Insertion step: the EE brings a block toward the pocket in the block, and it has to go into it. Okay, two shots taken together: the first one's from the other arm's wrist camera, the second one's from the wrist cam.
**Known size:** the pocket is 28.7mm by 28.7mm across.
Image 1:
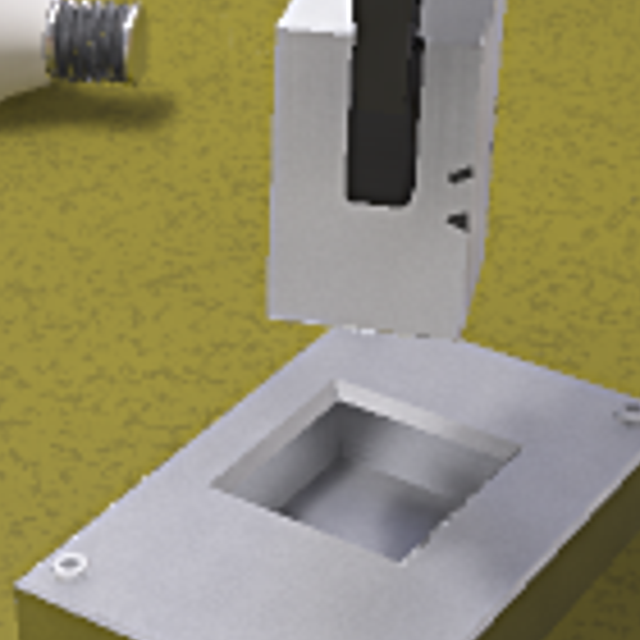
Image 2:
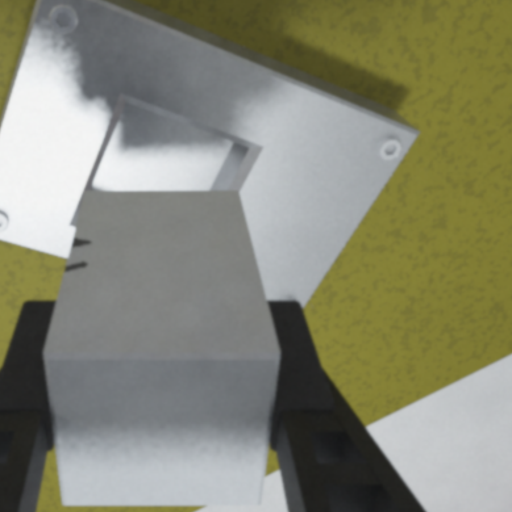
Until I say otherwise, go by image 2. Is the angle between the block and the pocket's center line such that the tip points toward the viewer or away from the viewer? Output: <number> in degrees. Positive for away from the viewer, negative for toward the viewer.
+2.8

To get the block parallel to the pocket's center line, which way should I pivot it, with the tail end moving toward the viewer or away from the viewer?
Away

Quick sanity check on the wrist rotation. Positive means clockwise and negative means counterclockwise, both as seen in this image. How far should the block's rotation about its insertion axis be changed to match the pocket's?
22.8°

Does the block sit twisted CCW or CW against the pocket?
It sits twisted 22.8° CCW.

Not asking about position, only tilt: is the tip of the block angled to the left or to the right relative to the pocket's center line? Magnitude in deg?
Right, 4.9 degrees

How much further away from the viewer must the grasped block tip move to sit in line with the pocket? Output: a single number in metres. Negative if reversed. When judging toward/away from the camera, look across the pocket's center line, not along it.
+0.001

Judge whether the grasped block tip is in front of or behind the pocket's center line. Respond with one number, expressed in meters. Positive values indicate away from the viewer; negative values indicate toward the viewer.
-0.001
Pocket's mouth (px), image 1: (367, 465)
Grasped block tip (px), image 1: (378, 290)
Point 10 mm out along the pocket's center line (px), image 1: (367, 407)
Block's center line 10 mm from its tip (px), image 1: (382, 223)
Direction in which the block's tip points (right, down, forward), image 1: [-0.03, 0.89, 0.46]
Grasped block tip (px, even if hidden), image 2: (161, 254)
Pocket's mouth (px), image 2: (164, 187)
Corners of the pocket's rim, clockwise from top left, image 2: (126, 105), (251, 151), (196, 256), (79, 221)
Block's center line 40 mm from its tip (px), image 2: (161, 429)
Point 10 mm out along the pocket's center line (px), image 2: (168, 209)
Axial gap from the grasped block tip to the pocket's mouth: 0.027 m
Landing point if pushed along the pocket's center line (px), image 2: (150, 183)
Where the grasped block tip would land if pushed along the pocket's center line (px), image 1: (377, 454)

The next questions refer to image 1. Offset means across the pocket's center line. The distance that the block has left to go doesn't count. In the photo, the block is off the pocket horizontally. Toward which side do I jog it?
The left side

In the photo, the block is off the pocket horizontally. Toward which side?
The right side
